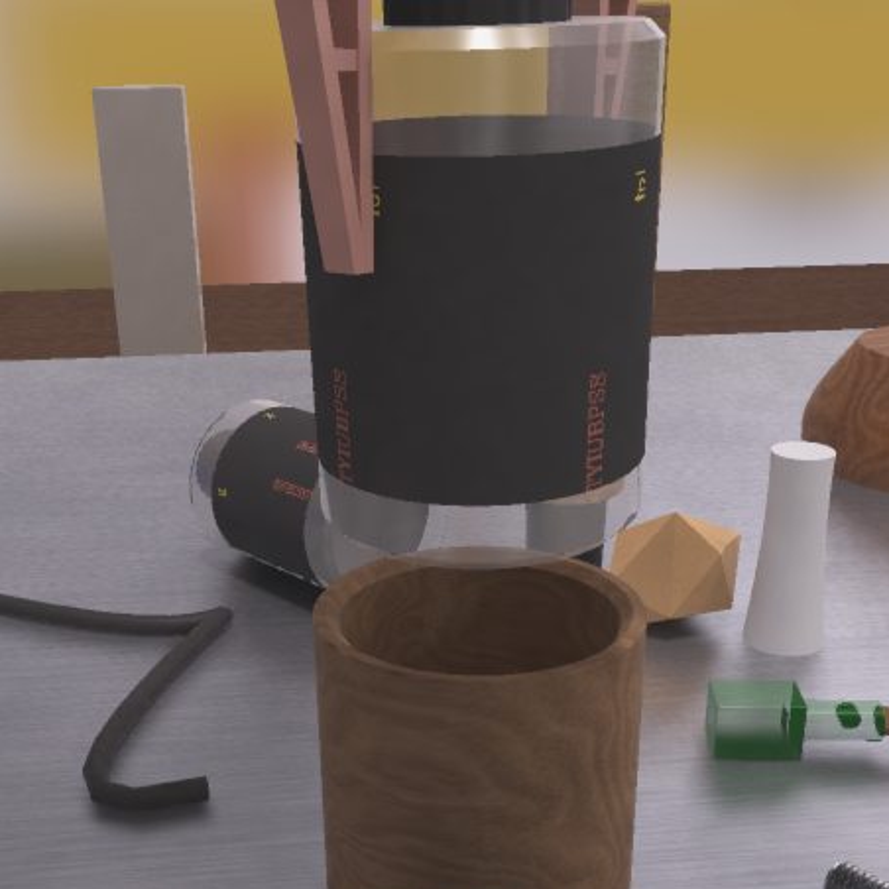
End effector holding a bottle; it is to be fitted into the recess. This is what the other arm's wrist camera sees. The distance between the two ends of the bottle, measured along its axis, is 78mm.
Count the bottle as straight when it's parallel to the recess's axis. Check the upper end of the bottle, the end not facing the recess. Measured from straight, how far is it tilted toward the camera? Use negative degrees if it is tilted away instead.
2°
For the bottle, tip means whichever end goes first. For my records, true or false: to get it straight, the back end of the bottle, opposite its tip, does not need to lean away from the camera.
False
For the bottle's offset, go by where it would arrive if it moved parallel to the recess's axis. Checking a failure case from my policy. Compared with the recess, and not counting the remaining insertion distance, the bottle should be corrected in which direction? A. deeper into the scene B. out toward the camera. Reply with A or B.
A
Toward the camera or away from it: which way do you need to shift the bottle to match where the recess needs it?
Away
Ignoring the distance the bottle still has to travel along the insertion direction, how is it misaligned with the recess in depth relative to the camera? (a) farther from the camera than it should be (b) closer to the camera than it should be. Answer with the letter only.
b
